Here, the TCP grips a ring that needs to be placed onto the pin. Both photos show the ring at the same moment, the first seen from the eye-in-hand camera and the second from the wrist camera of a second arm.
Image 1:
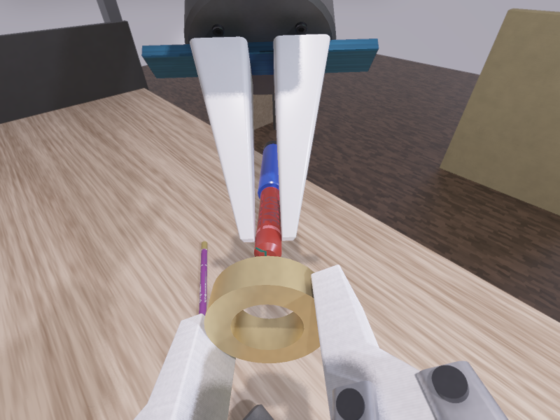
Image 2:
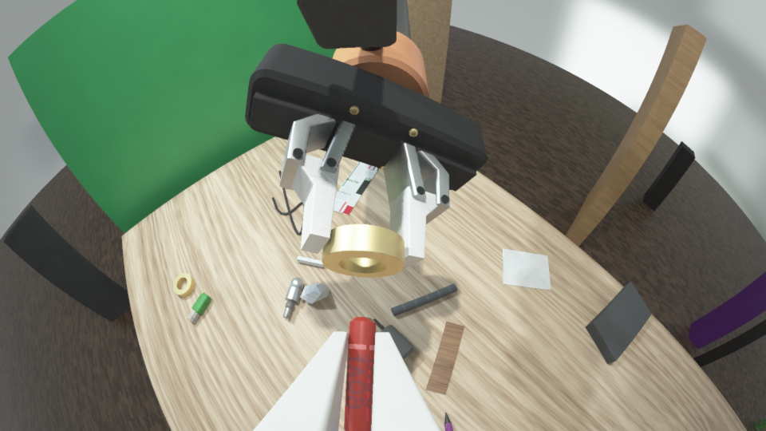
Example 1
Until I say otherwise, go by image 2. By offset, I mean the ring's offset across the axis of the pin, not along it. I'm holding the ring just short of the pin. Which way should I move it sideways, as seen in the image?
Right.

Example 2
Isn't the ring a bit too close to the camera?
Yes
